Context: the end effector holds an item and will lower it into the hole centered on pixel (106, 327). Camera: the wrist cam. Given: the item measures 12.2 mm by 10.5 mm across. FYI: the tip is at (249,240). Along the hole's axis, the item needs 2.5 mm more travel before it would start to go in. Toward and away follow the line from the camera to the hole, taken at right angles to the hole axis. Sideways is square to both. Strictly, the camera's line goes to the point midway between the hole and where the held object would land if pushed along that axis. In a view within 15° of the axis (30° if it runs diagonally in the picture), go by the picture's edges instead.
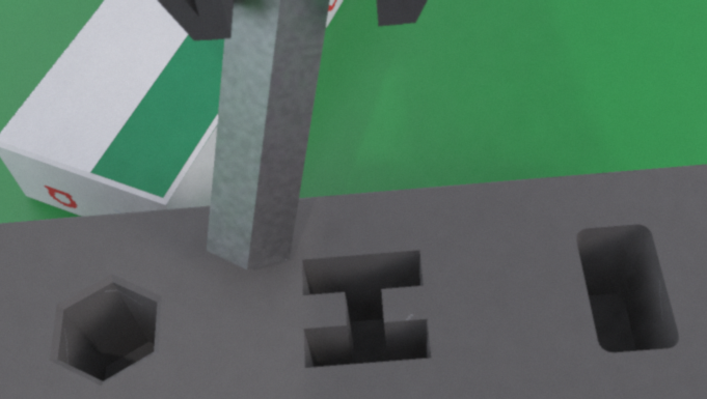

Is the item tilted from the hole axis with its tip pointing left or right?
Left
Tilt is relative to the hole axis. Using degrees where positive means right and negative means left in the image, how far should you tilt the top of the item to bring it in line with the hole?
-22°
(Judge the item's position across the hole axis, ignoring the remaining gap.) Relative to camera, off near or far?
Far
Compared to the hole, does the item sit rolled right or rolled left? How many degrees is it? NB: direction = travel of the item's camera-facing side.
Left, 1°
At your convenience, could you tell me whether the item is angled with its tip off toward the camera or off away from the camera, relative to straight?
Toward
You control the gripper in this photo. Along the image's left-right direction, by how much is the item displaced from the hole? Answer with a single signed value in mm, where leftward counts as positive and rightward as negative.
-21 mm
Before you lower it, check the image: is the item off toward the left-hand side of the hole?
No
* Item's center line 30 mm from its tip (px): (275,23)
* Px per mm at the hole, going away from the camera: 6.7
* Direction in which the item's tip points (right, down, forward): [-0.17, 0.79, 0.59]
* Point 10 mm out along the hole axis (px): (80,290)
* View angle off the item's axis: 53°
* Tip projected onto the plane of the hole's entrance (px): (252,250)
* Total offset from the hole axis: 21 mm
